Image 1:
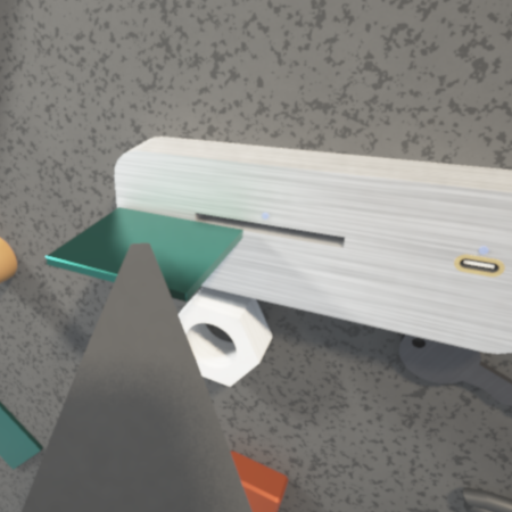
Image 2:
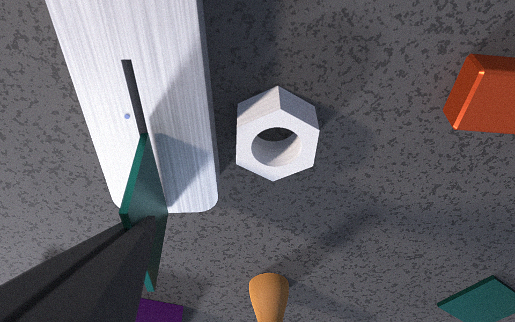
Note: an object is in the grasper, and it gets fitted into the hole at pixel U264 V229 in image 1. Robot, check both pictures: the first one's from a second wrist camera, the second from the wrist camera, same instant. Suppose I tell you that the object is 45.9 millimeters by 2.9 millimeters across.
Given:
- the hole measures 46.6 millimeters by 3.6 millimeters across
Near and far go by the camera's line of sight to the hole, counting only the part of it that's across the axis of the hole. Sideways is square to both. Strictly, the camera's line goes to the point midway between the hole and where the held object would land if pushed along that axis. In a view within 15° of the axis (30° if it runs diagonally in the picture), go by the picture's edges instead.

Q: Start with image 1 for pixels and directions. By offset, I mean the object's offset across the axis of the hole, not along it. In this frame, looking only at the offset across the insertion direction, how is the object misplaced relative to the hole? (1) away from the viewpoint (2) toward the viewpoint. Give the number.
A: 1
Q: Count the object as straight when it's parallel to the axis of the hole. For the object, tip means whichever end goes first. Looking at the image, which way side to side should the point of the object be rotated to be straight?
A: Left
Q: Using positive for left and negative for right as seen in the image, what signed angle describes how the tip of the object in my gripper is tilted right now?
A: -2°
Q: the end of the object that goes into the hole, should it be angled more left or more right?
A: left
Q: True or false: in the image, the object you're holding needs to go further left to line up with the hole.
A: False
